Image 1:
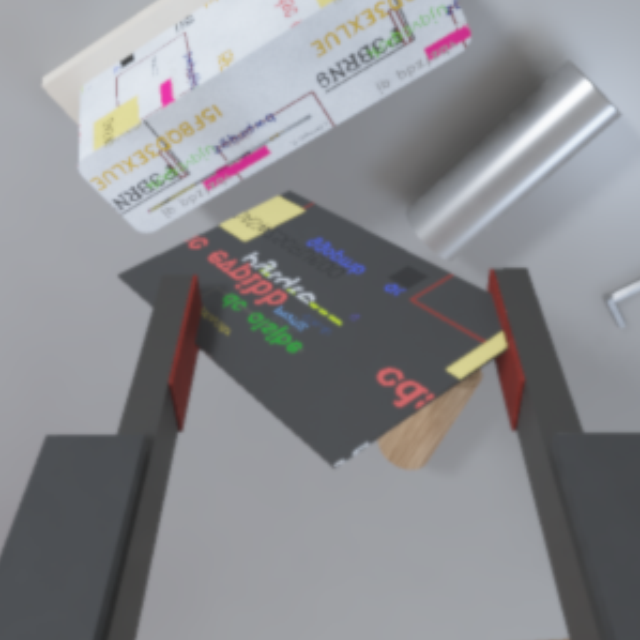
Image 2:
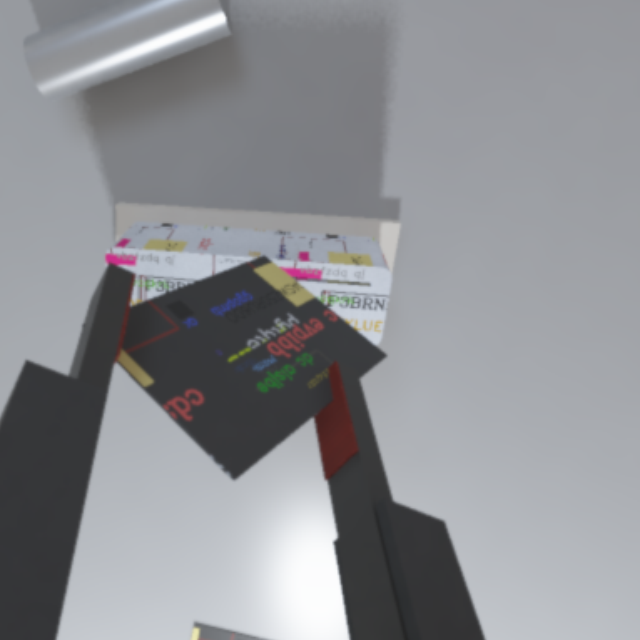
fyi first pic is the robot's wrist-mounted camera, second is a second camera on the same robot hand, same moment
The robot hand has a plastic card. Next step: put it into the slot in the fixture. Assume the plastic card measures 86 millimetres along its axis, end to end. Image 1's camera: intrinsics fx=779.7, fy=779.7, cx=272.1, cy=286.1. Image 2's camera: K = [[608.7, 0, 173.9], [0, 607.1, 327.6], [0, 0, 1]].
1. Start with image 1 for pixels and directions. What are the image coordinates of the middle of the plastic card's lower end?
(208, 231)
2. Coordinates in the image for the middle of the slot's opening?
(227, 165)
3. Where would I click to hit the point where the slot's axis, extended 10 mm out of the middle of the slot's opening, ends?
(231, 186)
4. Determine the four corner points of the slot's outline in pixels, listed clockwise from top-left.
(149, 209), (306, 115), (308, 119), (152, 211)
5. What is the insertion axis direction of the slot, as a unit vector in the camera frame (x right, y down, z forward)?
[-0.16, -0.69, 0.71]
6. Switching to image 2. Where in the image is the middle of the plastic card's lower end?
(323, 303)
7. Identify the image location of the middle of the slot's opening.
(296, 278)
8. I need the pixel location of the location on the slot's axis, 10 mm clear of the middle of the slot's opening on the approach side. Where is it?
(295, 288)
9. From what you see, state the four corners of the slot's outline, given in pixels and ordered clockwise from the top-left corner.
(226, 271), (369, 282), (368, 286), (225, 274)
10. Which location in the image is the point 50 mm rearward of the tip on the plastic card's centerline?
(238, 350)
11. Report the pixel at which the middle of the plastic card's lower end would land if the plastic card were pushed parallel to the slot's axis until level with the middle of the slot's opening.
(321, 281)
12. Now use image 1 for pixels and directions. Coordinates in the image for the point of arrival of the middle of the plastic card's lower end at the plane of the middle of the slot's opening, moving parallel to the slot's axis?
(199, 181)
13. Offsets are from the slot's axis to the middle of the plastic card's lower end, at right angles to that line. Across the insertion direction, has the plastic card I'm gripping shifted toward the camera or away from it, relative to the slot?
It has shifted away from the camera.
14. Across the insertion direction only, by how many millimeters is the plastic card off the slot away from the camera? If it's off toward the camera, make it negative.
+4 mm
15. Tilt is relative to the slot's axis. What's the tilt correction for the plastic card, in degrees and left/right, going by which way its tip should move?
27° right
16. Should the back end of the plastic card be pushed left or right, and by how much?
Left, 27°
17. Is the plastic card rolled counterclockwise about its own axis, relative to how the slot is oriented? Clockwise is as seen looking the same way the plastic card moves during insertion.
no
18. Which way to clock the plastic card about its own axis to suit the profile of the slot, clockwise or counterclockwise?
counterclockwise
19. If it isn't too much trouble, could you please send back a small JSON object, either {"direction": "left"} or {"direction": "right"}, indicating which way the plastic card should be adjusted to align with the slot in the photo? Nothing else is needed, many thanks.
{"direction": "right"}
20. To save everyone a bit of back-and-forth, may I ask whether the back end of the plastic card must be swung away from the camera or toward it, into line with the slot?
Away
